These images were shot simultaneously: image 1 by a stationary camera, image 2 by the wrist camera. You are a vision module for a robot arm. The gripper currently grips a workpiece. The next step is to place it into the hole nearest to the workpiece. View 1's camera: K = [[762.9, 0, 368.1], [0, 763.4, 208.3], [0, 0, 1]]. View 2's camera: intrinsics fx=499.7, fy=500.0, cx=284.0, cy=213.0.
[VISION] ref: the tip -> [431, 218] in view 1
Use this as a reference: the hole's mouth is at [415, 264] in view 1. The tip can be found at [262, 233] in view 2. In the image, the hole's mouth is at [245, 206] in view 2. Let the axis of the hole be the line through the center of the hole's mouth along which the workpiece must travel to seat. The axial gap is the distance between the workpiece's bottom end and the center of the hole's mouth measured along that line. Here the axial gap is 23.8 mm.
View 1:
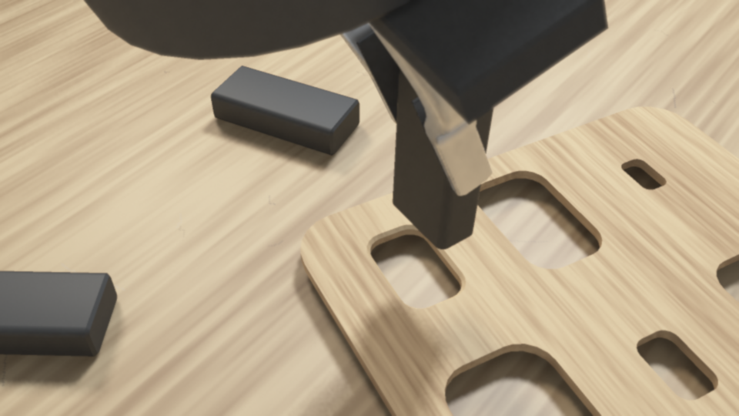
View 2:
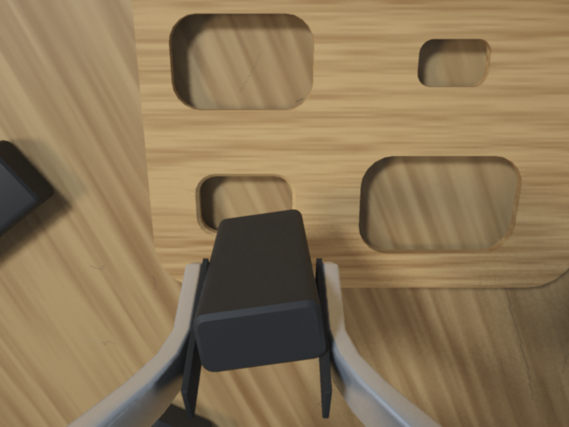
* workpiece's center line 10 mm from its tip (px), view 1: [434, 190]
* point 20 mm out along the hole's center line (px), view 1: [418, 214]

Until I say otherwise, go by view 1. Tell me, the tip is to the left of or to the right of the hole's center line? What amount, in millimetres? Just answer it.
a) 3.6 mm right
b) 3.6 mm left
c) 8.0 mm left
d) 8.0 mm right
a
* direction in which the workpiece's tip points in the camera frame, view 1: [-0.01, 0.70, 0.72]
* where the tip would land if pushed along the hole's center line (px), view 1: [426, 278]

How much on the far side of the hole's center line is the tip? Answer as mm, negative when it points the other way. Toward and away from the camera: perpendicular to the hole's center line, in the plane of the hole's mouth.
-5.0

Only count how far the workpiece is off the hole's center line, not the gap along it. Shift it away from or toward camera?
Away
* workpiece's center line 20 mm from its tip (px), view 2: [261, 265]
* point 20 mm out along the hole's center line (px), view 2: [240, 229]

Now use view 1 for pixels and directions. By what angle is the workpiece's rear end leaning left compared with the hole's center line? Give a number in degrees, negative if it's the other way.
-1

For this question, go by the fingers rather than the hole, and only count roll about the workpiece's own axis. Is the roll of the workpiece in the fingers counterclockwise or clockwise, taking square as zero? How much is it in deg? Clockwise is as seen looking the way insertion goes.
8° counterclockwise
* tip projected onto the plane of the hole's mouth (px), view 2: [265, 205]

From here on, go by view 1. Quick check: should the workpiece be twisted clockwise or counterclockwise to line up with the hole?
clockwise
